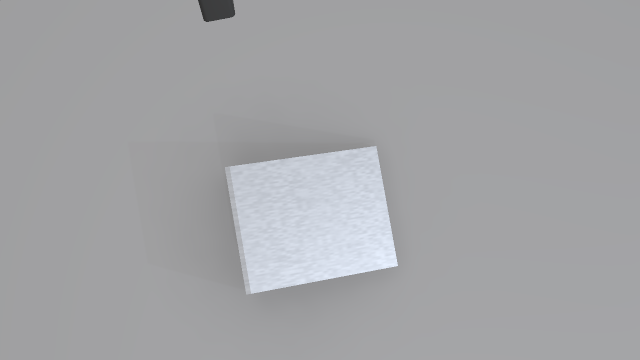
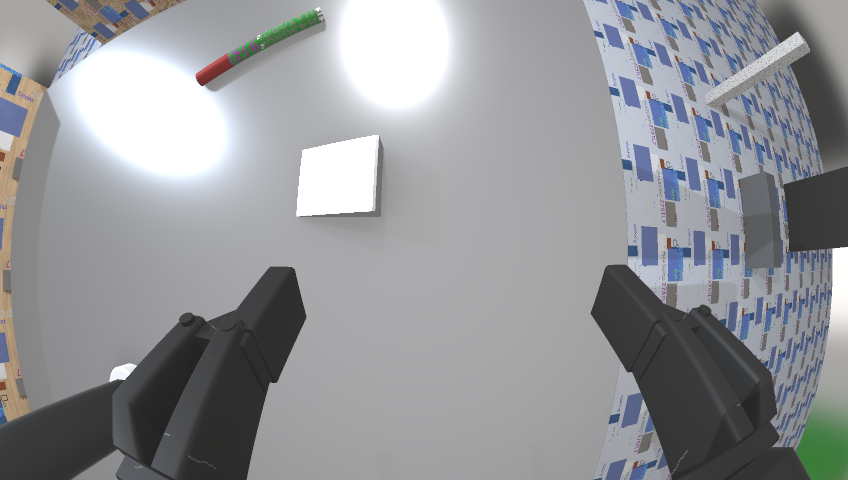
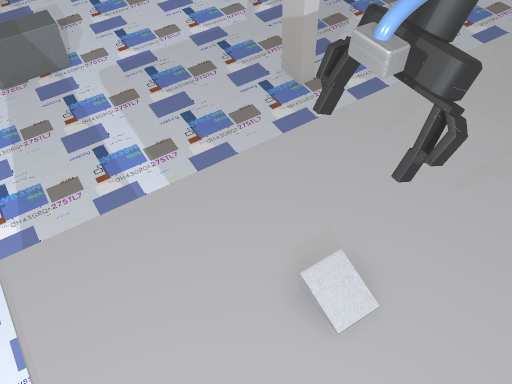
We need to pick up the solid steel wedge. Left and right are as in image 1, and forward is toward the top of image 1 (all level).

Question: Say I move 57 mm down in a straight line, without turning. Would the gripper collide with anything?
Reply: No.
